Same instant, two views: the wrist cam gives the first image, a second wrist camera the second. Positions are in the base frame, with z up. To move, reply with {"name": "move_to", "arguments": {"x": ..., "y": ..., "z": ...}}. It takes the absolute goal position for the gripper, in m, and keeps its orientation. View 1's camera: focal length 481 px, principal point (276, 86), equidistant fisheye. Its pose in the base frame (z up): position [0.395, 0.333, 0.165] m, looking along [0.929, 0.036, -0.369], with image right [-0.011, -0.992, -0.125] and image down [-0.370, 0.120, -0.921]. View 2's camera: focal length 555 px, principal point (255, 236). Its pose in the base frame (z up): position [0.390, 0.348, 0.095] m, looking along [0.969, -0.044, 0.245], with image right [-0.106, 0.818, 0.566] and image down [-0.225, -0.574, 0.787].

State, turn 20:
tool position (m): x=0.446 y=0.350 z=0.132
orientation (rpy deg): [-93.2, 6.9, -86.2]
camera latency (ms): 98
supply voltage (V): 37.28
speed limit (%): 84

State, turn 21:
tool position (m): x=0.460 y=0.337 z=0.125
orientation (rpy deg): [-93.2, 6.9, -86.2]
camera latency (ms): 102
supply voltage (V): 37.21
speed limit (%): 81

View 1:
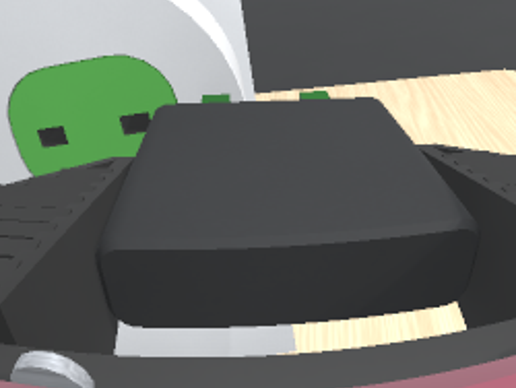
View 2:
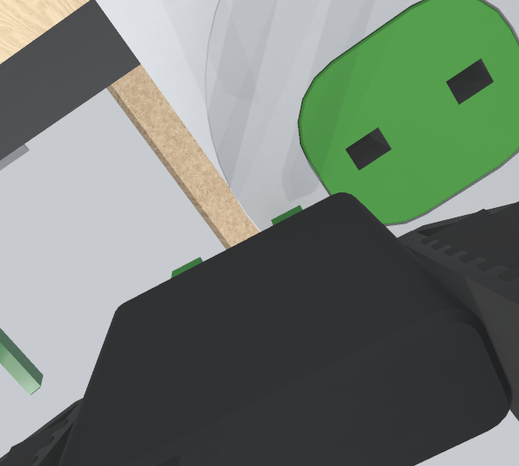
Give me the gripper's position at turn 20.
x=0.446 y=0.350 z=0.132
